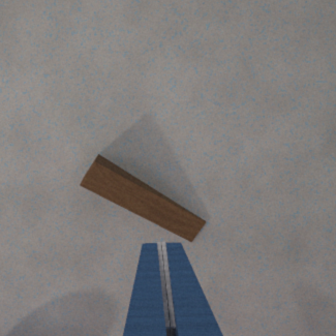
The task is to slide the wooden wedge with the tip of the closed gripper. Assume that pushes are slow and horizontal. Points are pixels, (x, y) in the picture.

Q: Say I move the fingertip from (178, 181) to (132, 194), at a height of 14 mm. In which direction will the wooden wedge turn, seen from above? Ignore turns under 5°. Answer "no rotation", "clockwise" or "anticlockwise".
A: clockwise
